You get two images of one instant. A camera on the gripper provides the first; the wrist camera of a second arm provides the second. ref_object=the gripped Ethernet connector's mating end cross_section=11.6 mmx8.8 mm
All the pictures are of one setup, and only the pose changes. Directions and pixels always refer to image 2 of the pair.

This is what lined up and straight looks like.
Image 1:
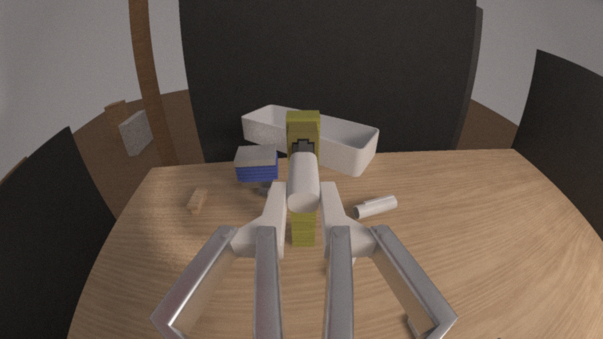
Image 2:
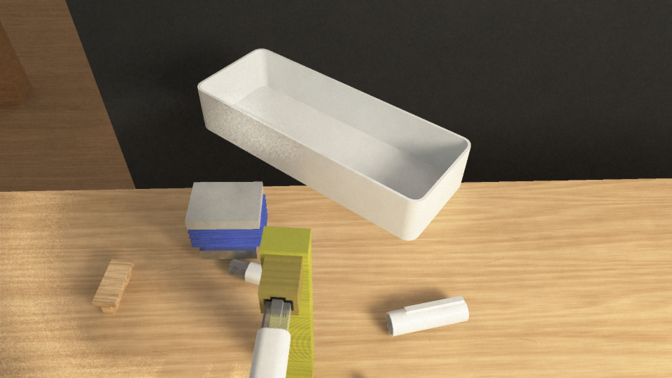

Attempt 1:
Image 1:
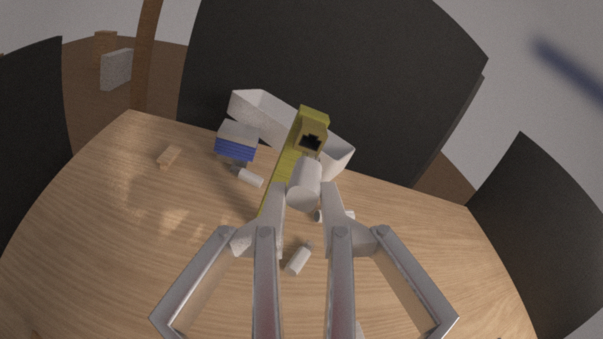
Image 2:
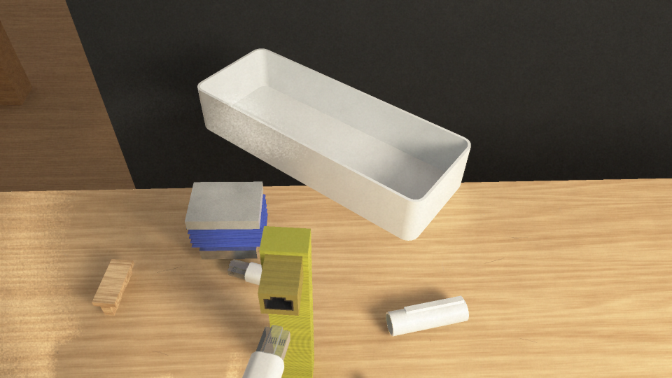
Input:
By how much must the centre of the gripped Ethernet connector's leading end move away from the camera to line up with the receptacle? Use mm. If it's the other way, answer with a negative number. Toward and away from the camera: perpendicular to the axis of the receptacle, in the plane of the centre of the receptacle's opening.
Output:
-4.0
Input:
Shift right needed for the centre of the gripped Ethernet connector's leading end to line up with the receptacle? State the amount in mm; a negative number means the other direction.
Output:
-1.7
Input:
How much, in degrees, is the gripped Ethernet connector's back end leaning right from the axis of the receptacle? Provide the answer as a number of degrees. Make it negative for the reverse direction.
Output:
-9.7
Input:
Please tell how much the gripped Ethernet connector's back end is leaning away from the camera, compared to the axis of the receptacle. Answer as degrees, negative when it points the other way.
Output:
-6.3
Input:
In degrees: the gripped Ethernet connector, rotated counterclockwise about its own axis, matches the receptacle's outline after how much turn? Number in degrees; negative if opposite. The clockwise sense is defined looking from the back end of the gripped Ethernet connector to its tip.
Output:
-0.7
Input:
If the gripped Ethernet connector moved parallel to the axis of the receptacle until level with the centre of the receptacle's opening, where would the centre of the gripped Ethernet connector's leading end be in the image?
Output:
[281, 309]

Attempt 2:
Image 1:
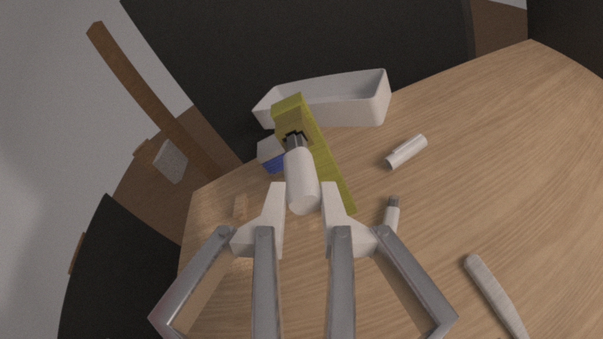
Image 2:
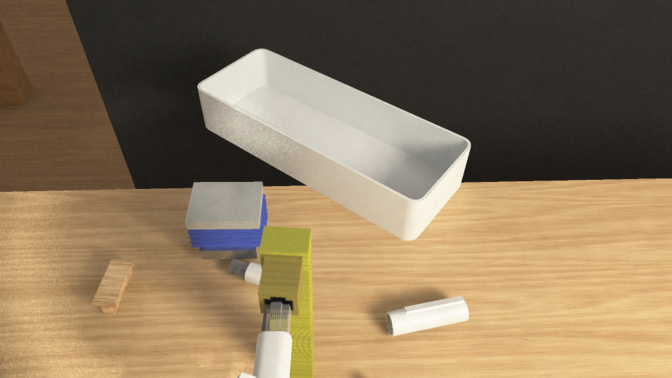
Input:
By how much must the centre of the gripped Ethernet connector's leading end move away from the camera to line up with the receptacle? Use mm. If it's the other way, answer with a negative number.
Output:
-0.1
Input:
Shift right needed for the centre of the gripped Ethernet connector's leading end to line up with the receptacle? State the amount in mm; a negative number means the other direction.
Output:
0.0
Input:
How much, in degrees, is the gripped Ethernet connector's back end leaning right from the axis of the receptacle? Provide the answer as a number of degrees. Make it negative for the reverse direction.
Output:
+2.7
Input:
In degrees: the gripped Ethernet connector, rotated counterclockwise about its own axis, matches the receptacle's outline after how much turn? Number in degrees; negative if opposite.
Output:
-5.2
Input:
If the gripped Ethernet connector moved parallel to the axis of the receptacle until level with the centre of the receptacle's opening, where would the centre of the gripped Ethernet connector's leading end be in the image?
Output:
[278, 304]

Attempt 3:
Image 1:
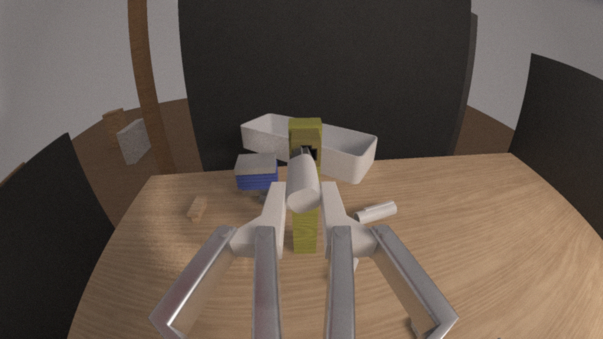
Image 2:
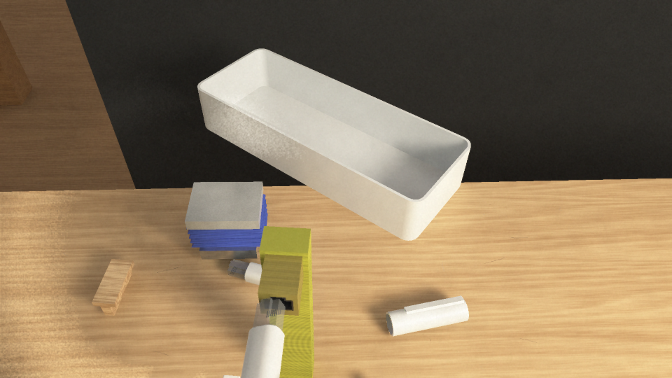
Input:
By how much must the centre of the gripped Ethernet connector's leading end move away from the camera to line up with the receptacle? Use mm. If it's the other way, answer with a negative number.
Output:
0.0
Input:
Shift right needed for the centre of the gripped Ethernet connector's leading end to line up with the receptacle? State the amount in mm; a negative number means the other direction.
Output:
+3.4
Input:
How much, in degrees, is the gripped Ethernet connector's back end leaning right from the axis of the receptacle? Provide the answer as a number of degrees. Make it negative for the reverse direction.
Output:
+0.7
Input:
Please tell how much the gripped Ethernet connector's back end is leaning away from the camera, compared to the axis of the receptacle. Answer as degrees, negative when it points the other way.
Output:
-3.8
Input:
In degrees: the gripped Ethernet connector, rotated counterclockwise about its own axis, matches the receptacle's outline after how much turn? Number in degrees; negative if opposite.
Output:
-23.0
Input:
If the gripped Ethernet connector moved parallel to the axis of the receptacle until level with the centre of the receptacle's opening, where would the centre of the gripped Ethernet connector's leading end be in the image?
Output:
[271, 303]

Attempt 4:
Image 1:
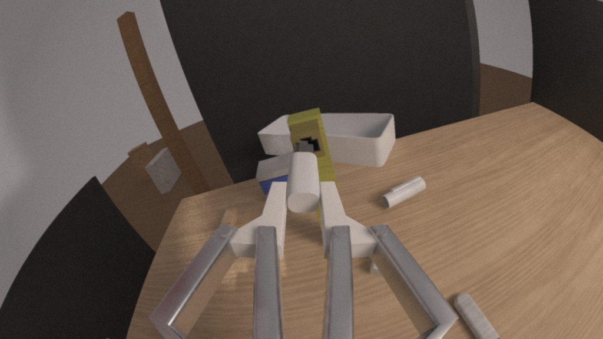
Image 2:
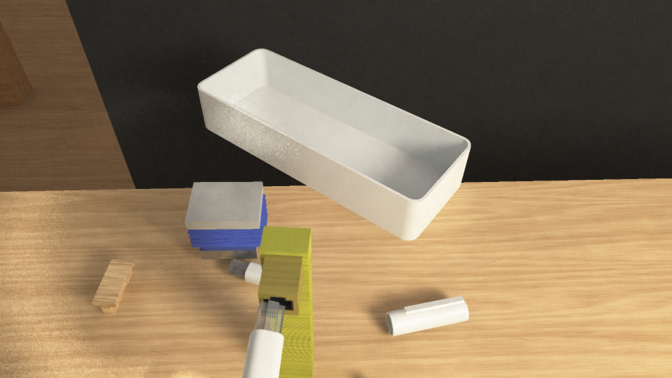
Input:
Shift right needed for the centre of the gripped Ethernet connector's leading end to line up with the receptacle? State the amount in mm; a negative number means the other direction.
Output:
+3.1
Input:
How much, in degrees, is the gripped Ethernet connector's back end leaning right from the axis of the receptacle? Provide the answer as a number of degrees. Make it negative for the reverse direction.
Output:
+0.3
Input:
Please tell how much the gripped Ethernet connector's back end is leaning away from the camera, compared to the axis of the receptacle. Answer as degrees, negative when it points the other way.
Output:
+1.8
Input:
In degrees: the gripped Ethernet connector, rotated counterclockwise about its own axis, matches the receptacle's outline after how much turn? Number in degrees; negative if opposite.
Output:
+16.5
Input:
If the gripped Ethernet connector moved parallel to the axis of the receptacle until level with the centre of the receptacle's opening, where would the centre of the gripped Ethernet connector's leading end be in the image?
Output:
[272, 303]
